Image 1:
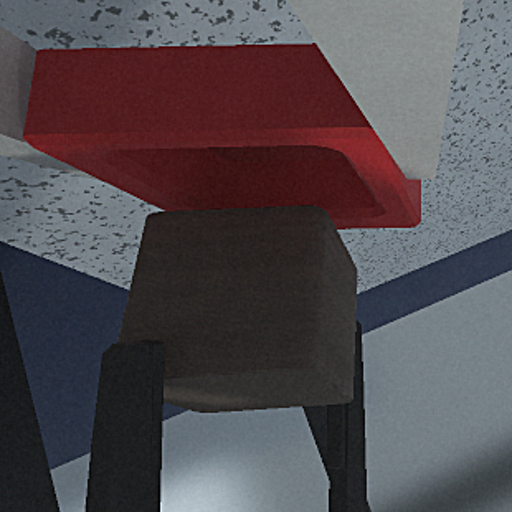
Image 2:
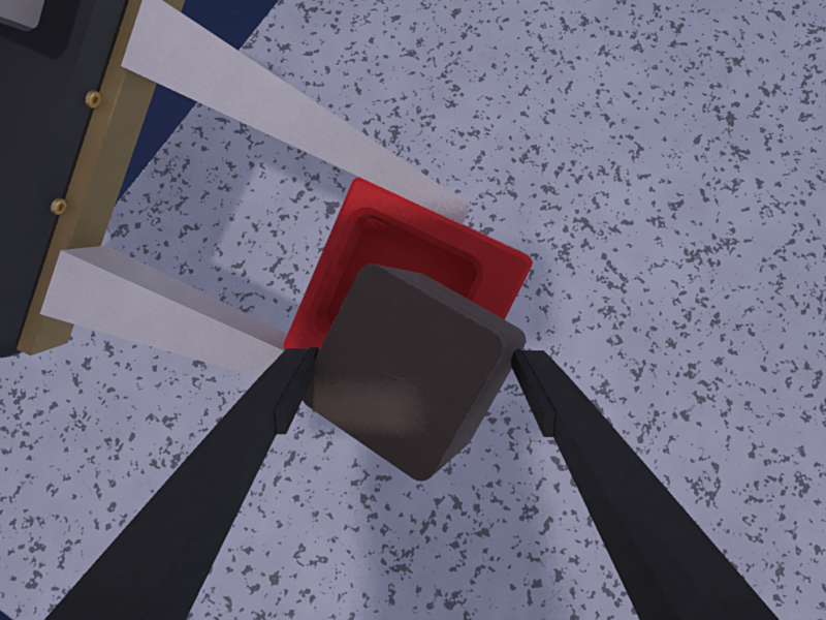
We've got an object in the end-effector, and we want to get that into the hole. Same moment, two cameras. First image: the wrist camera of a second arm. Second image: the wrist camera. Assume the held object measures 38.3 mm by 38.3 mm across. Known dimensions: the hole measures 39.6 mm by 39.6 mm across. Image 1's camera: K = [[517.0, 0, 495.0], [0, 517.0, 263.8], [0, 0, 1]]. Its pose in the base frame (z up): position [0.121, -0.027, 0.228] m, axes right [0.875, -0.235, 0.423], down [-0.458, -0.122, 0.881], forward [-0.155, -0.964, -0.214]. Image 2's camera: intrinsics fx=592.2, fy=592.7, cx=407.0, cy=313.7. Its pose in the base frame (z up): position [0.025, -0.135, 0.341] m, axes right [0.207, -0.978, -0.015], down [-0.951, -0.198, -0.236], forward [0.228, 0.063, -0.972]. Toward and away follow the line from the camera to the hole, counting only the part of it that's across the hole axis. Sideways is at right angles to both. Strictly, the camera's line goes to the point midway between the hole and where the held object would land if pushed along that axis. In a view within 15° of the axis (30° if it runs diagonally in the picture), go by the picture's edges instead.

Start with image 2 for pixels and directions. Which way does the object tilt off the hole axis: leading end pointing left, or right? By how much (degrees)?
10 degrees right
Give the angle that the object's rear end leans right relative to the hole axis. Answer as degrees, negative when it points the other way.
-10
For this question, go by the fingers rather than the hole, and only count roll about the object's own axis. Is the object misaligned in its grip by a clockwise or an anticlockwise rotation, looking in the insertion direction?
Clockwise
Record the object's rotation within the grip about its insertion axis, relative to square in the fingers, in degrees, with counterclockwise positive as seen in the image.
-29°
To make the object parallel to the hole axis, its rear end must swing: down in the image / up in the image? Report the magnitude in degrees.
8 degrees down
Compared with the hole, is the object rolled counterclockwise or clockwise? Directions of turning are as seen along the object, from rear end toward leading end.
clockwise
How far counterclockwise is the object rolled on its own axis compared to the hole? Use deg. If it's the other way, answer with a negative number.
-2
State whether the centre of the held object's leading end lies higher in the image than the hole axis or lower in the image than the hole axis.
lower
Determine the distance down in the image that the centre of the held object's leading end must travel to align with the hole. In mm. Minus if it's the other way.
-16.4
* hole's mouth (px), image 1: [266, 190]
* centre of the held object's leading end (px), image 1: [265, 247]
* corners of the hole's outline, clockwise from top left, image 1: [102, 154], [332, 149], [381, 215], [220, 219]
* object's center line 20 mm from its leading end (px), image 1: [256, 324]
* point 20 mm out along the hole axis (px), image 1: [261, 284]
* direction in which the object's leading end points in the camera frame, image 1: [-0.08, -0.91, 0.41]
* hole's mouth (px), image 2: [391, 298]
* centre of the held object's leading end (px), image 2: [439, 359]
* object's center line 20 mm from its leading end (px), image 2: [416, 365]
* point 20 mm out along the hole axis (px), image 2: [377, 307]
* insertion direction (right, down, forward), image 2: [0.16, -0.15, 0.98]
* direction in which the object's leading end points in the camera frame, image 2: [0.33, 0.00, 0.94]
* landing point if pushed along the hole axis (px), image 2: [441, 354]
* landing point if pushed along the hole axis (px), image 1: [267, 219]
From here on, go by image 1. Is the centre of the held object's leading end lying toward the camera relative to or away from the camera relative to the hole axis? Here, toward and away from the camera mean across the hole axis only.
away
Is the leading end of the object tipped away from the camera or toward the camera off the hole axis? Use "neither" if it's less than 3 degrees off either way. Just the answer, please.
away
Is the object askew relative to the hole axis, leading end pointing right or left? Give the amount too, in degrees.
3 degrees right
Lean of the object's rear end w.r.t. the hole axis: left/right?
left
